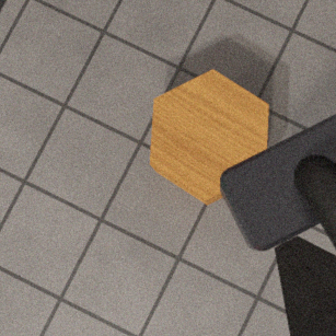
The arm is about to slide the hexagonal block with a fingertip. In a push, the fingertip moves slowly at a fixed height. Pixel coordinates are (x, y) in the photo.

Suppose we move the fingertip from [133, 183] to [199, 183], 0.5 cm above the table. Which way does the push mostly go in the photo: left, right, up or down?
right

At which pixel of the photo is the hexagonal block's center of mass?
[210, 139]

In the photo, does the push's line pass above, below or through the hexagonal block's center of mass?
Below it

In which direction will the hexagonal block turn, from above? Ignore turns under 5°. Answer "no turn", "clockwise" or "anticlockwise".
anticlockwise
